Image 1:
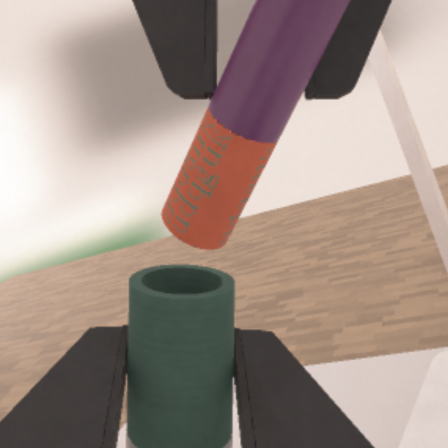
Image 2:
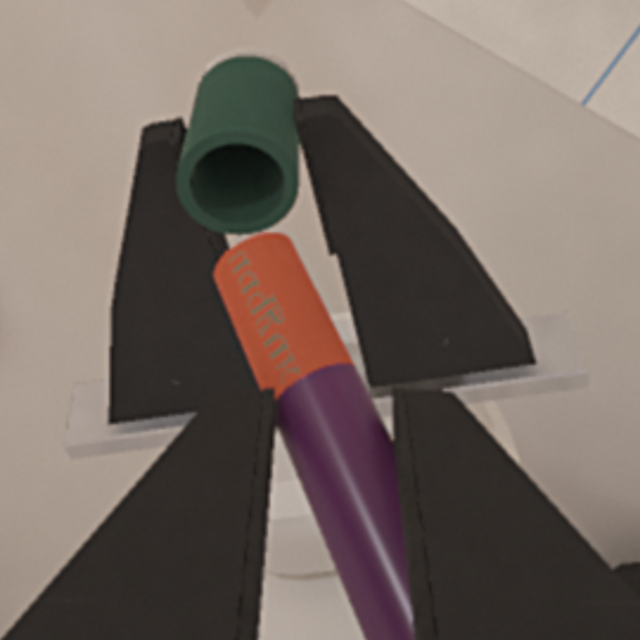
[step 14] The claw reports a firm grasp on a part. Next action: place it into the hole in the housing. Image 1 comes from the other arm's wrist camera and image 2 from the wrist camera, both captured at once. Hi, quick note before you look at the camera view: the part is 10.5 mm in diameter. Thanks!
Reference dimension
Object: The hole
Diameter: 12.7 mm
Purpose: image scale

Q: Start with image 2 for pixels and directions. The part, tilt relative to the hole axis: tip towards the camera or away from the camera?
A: towards
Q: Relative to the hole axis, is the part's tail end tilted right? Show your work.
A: Tip at (253, 258)
30 mm back along its center line: (363, 497)
If it were straight, that would be at (235, 470)
The difference has a component of 136.1 px right
At about 10.33 px/mm, that's 136.1 / 10.33 = 13.2 mm
Its tail end leans asin(13.2 / 30) = 26° that way, so its tip points left
Answer: yes
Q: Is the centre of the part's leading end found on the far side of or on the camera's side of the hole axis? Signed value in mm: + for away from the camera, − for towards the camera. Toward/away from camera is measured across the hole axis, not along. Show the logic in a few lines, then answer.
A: Image 2: tip at (253, 258), hole at (237, 184)
Image 1: tip at (193, 226), hole at (182, 280)
Let g be the gap along the axis, d the offset away from image 2's camera, and s the offset to the right in image 2
s ≈ 2.9 mm
In image 2 it looks 8.7 mm out along the axis: 0.57 g + 0.82 d - 0.02 s = 8.7
In image 1 it looks 7.5 mm out along the axis: 0.95 g - 0.3 d - 0.09 s = 7.5
Solving: g = 9.5 mm, d = 4.1 mm
Answer: 4.1
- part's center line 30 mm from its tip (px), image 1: (280, 44)
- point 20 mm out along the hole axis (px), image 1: (184, 149)
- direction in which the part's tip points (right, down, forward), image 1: [-0.36, 0.86, 0.36]
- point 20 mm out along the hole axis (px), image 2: (225, 288)
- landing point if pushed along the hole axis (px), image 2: (256, 212)
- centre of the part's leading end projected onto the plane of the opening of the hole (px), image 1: (192, 291)
